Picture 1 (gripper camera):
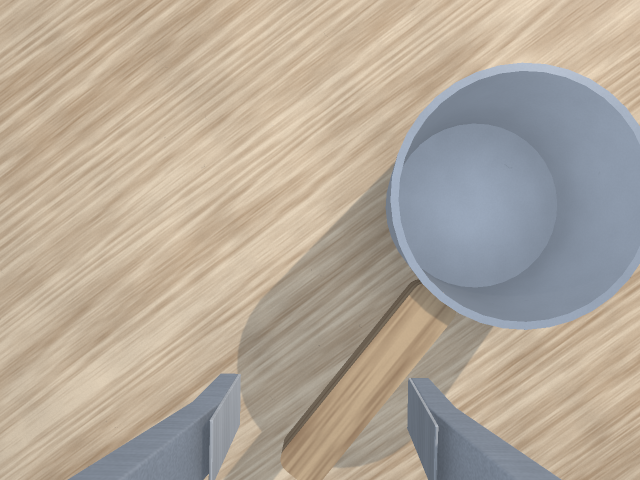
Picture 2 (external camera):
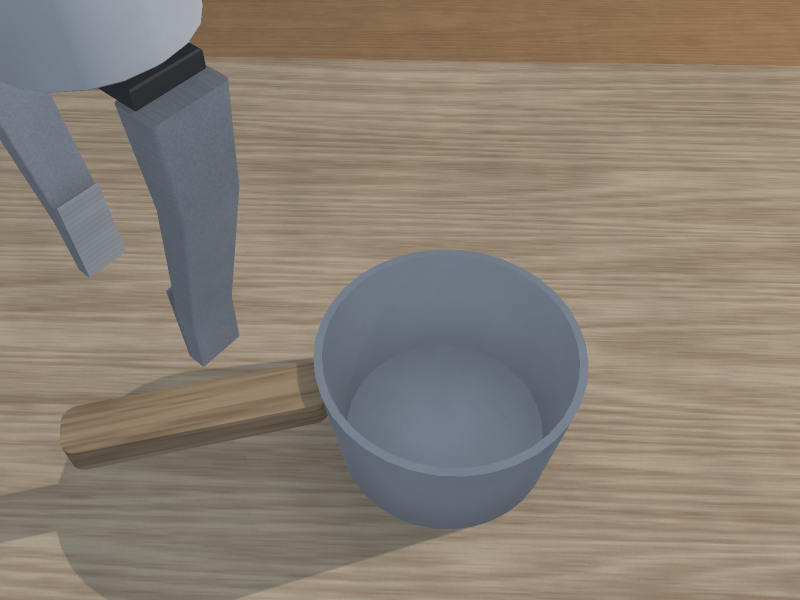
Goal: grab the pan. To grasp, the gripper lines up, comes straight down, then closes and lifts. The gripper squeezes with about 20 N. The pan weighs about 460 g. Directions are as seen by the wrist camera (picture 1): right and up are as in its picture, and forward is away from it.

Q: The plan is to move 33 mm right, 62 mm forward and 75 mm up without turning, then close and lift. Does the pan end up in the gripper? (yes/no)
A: yes

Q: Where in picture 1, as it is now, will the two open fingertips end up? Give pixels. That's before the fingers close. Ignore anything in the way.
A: (331, 200) and (450, 202)

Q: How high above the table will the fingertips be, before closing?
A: 43 mm
